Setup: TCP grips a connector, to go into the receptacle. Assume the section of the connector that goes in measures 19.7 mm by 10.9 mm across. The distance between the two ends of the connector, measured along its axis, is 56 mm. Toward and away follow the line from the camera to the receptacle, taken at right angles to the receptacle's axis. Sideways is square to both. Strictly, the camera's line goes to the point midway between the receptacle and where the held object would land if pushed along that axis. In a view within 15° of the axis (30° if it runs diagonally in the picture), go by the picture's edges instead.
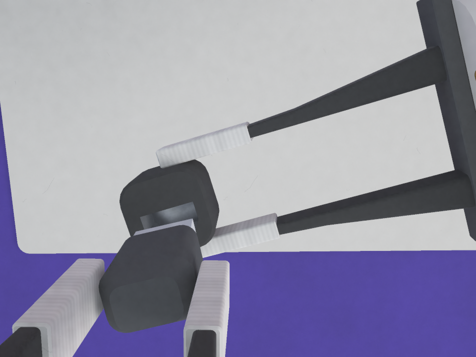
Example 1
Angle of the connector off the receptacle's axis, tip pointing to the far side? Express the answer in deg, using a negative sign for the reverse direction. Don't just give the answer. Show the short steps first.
If it were straight, the connector would be seen about 20° from end-on
It's seen about 16° from end-on
Its back end leans 20 - 16 = 4° to the near side, so its tip points to the far side
So: 4
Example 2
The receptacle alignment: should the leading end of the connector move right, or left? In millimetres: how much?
1.8 mm left
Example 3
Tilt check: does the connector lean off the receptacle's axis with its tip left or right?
left
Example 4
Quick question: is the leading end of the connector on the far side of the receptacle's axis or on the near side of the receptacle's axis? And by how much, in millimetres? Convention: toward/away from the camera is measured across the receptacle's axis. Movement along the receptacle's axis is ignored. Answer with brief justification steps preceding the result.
Tip at (168, 240), receptacle at (171, 224)
Gap along the axis ≈ 11.3 mm
Pushed straight in, it lands at (173, 230)
Its miss has a component of 5.0 px to the far side
Scale that way ≈ 2.64 px/mm
Offset = 5.0 / 2.64 = 1.9 mm
So: 1.9 mm to the far side
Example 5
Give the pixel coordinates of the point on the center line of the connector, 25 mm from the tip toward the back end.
(160, 263)
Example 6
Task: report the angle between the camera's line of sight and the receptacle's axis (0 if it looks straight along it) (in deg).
18
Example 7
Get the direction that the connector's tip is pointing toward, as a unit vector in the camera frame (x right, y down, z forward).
[-0.05, -0.15, 0.99]
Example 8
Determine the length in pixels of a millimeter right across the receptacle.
2.8
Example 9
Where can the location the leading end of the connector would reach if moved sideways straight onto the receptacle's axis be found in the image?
(166, 233)
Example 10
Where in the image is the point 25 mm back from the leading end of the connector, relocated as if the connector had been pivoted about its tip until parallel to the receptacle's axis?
(154, 265)
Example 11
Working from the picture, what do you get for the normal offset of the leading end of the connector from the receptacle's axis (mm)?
2.6
